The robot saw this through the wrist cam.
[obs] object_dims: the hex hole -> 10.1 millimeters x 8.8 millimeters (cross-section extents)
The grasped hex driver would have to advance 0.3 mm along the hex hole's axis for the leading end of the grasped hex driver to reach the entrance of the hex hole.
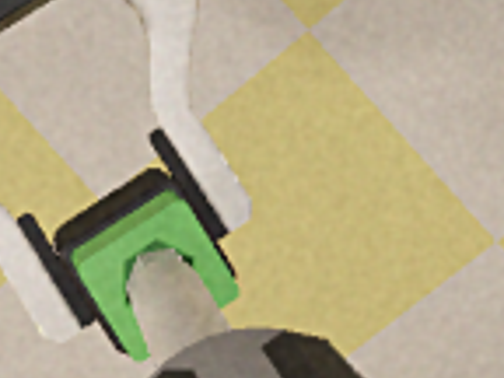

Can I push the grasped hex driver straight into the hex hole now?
Not yet. Turn the grasped hex driver 23° anticlockwise, as seen from its tail end. Then slide it straight in.

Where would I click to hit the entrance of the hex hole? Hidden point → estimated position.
(159, 281)

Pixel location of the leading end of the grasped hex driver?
(160, 280)

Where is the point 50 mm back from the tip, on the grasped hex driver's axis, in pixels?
(204, 370)

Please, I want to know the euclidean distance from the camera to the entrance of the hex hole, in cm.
23.3 cm

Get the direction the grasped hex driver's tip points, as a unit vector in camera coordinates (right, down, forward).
[-0.11, 0.02, 0.99]

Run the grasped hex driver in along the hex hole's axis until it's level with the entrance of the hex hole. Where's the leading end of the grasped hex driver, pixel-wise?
(159, 280)
